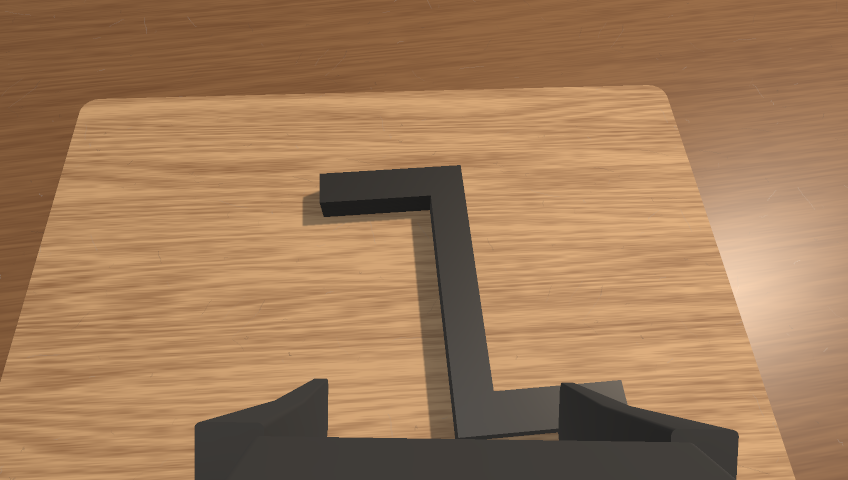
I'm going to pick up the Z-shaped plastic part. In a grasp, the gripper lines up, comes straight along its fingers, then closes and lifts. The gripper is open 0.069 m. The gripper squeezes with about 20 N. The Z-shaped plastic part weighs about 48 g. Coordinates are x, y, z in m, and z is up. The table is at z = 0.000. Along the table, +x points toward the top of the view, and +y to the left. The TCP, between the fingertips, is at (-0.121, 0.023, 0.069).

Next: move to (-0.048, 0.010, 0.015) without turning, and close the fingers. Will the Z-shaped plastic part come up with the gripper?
Yes
